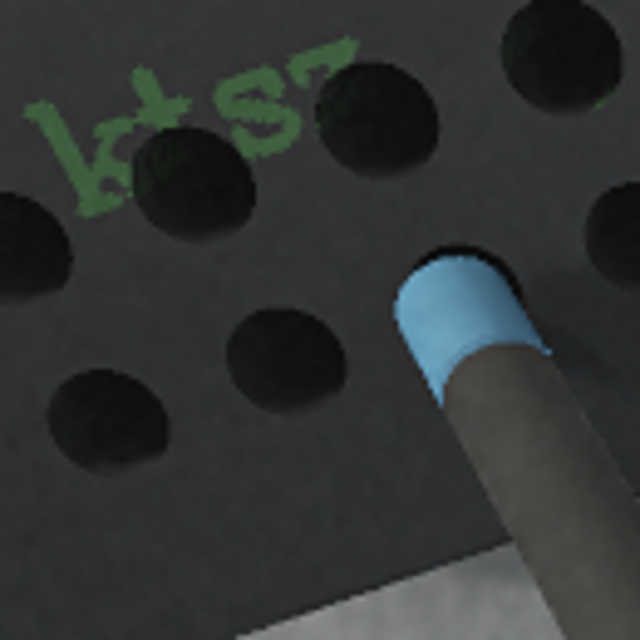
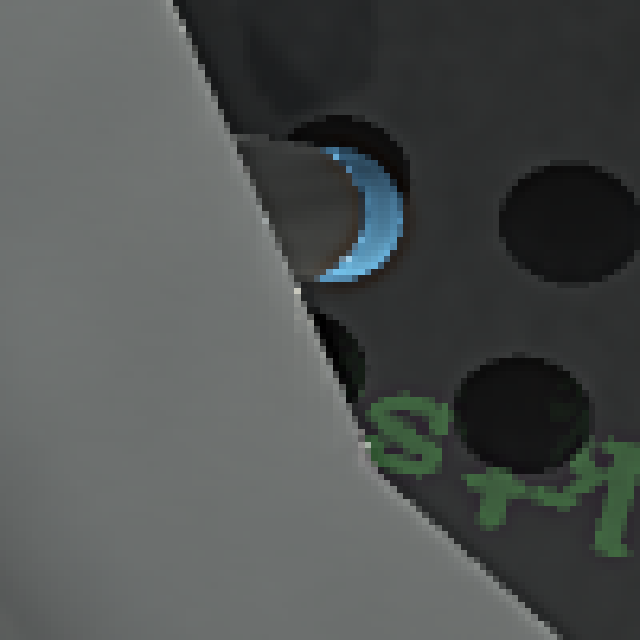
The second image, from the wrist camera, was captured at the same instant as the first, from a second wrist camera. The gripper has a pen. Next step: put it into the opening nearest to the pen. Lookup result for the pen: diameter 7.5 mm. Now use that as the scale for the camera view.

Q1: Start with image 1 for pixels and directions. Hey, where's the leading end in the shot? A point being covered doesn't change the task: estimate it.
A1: [449, 298]

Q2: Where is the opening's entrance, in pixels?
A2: [464, 300]

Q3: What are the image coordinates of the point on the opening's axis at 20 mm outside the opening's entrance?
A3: [402, 388]

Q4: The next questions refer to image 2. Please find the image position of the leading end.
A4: [338, 214]

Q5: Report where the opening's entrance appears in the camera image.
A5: [340, 176]

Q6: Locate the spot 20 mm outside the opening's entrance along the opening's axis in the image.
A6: [342, 346]

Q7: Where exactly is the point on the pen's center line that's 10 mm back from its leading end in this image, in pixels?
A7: [300, 211]

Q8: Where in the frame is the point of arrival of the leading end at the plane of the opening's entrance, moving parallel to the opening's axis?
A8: [338, 191]

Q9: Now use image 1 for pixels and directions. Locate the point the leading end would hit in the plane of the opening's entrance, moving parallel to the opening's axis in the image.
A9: [457, 287]

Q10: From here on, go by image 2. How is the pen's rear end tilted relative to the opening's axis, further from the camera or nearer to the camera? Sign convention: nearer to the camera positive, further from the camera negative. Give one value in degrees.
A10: 28

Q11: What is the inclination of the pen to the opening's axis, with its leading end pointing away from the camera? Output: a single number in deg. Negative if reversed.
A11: 28

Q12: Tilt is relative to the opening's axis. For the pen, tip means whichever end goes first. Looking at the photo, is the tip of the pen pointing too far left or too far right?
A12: It's pointing too far right.

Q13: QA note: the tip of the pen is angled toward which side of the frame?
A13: Right

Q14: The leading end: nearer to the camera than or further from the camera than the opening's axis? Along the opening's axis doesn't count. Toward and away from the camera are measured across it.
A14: further

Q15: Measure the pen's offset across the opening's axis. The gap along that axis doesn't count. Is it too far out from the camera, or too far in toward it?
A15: Too far out from the camera, 1.0 mm.

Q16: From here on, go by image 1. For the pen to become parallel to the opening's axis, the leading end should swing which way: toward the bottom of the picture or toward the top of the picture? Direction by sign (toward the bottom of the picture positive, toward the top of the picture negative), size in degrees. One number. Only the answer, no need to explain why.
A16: 18

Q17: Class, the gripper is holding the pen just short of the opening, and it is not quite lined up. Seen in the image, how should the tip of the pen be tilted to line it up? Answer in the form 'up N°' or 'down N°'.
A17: down 18°
